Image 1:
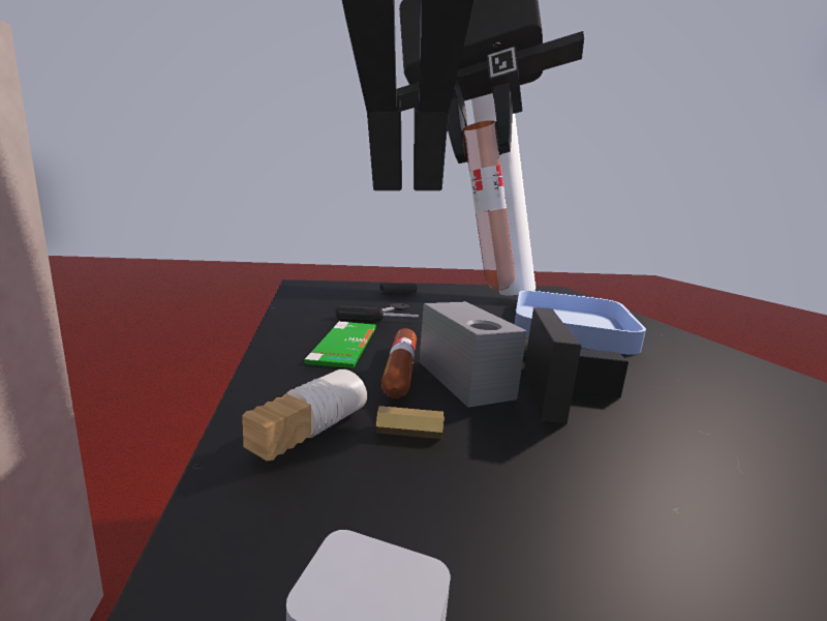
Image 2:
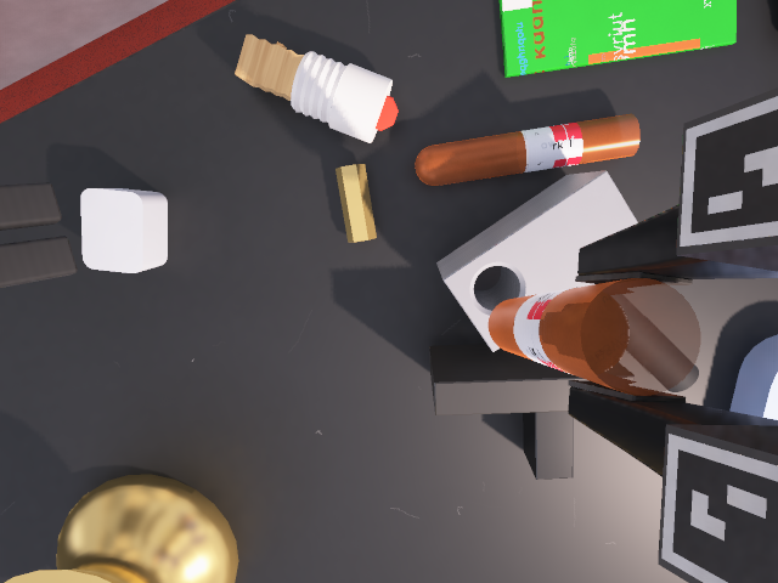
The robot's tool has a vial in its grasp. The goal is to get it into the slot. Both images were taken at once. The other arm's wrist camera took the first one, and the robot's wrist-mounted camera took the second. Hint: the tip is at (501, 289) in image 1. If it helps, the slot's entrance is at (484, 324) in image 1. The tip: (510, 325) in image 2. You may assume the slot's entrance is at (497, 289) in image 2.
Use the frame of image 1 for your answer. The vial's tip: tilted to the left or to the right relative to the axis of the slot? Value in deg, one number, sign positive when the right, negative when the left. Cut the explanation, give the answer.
+15

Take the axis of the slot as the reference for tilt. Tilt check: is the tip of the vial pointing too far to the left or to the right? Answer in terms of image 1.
right

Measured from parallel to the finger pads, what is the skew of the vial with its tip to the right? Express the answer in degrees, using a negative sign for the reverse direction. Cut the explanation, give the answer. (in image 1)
0
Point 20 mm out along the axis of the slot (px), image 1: (487, 297)
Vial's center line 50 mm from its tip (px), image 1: (491, 216)
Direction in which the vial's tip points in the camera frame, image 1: [0.18, 0.96, 0.20]
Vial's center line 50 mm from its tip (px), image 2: (545, 328)
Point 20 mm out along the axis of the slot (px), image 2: (506, 299)
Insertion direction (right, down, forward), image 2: [0.04, -0.20, 0.98]
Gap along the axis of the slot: 2.65 cm
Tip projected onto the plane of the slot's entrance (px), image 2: (497, 309)
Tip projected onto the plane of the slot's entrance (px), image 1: (497, 326)
